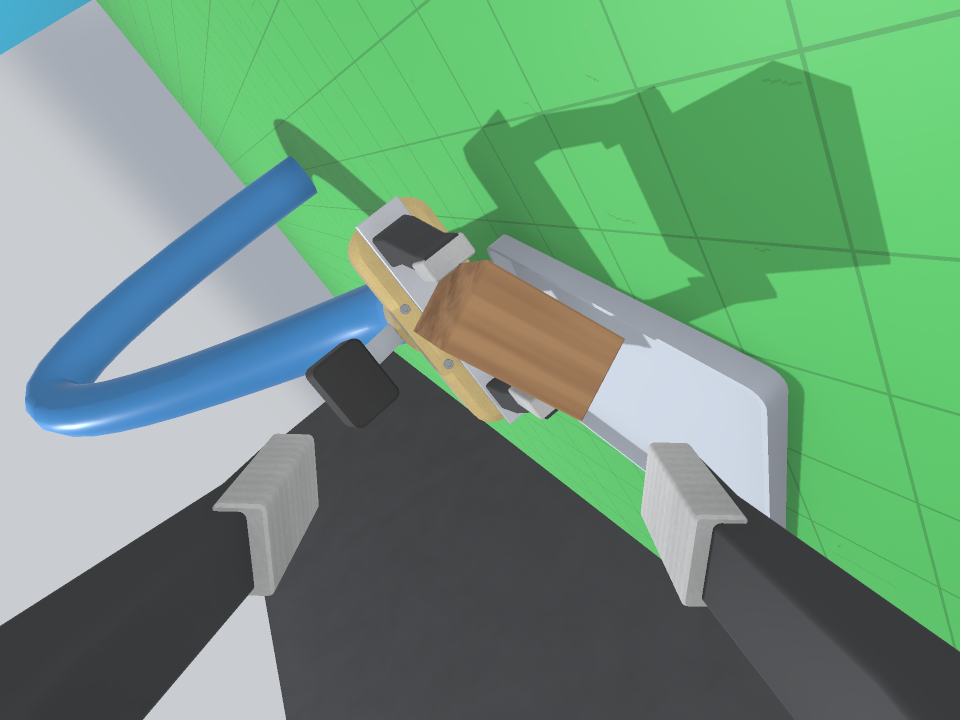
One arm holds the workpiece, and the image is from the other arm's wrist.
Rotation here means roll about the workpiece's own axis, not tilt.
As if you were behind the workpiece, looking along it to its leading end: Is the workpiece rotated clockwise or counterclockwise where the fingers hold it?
Clockwise
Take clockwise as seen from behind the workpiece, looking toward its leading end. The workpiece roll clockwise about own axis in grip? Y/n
Yes
